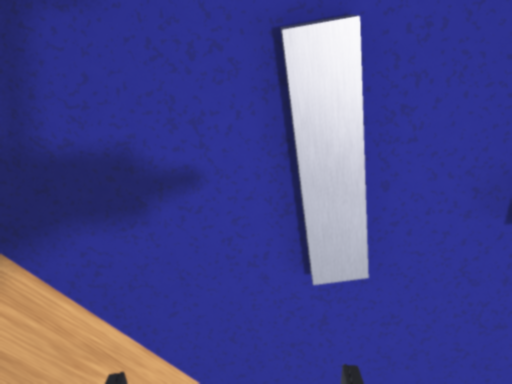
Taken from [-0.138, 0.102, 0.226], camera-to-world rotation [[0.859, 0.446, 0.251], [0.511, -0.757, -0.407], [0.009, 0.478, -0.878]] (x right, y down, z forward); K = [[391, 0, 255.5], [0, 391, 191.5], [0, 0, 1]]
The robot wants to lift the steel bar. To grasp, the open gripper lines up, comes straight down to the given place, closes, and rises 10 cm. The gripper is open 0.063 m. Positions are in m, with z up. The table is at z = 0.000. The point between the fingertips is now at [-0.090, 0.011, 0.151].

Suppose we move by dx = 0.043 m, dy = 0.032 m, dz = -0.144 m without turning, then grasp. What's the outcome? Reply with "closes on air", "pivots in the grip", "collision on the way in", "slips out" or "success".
success
